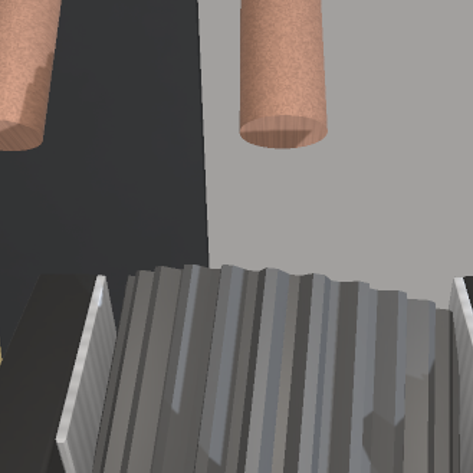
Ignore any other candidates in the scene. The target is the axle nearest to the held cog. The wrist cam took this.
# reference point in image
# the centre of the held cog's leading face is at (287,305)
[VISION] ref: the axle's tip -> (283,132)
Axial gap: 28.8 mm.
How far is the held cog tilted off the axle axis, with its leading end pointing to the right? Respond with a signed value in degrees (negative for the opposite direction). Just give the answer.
7
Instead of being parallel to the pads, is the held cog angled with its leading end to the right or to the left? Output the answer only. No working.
right
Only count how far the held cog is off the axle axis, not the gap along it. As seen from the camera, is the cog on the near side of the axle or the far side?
near
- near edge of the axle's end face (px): (283,115)
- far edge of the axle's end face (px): (283,148)
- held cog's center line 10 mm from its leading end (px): (279,391)
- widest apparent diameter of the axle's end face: 88 px
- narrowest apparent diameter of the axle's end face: 33 px
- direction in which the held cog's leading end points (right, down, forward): [0.14, -0.89, 0.43]
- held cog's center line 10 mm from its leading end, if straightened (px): (289,392)
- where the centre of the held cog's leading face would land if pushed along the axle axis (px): (283,97)
